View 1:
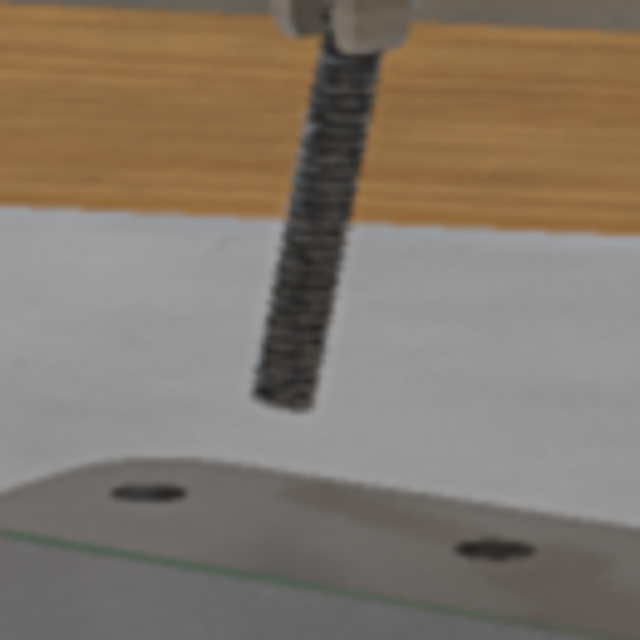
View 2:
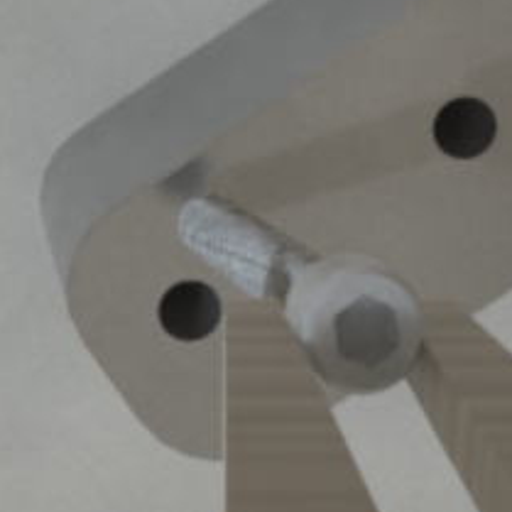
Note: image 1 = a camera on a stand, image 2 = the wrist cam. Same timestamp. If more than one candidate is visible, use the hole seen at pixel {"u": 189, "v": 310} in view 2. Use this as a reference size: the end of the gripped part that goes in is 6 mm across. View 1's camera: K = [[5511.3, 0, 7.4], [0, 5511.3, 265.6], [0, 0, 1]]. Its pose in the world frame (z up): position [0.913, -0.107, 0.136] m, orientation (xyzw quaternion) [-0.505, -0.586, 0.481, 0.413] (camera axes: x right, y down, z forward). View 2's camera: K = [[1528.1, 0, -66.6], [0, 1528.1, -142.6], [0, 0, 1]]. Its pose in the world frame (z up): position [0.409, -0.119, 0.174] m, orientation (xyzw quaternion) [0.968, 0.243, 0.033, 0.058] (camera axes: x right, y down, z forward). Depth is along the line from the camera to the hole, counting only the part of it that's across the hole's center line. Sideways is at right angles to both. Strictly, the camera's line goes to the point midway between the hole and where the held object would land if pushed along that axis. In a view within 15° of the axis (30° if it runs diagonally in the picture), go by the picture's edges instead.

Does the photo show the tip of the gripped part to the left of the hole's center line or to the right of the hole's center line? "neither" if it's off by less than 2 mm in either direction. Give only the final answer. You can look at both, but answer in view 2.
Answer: Right
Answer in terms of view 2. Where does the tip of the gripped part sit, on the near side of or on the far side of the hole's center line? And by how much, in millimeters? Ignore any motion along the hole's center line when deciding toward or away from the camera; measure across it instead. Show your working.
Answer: View 2: tip at [207, 223], hole at [189, 310]
View 1: tip at [280, 403], hole at [149, 493]
Let g be the gap along the axis, d the offset away from view 2's camera, and s the offset to the right in view 2
s ≈ 5.6 mm
In view 2 it looks -6.6 mm out along the axis: 0.44 g + 0.9 d - 0.03 s = -6.6
In view 1 it looks 7.6 mm out along the axis: 0.97 g - 0.18 d - 0.16 s = 7.6
Solving: g = 6.8 mm, d = -10.5 mm
Answer: 10.5 mm to the near side
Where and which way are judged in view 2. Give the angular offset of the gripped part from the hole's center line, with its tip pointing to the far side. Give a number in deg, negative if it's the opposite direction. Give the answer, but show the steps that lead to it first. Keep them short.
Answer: Tip at [207, 223]
30 mm back along its center line: [320, 299]
If it were straight, that would be at [289, 365]
The difference has a component of 41.5 px to the near side
At about 12.18 px/mm, that's 41.5 / 12.18 = 3.4 mm
Its back end leans asin(3.4 / 30) = 7° that way, so its tip points to the far side
Answer: 7
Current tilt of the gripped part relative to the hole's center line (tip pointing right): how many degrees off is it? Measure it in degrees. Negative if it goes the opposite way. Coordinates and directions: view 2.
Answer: -8
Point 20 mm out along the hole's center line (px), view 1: [149, 258]
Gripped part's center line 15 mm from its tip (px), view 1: [315, 231]
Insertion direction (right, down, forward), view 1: [0.00, 0.98, 0.20]
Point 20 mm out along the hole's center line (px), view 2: [235, 405]
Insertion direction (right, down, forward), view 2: [-0.04, -0.13, 0.99]
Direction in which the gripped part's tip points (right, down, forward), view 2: [-0.11, 0.04, 0.99]
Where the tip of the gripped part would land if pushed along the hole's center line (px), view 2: [193, 199]
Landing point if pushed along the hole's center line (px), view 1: [280, 481]
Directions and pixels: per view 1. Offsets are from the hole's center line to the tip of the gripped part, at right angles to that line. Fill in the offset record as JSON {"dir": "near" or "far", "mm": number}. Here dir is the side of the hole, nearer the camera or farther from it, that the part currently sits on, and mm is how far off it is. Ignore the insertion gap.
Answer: {"dir": "far", "mm": 4.4}
